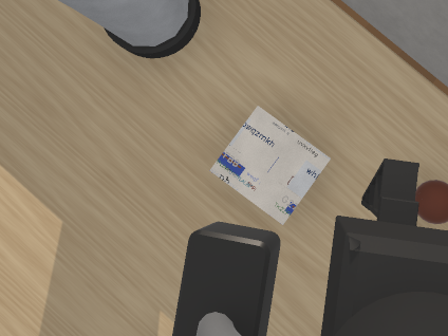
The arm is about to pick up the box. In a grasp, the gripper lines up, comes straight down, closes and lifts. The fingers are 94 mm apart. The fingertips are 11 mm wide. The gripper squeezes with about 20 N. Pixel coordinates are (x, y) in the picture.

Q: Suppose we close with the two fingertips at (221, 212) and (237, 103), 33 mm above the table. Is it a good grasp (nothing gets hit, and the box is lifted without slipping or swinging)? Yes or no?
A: No
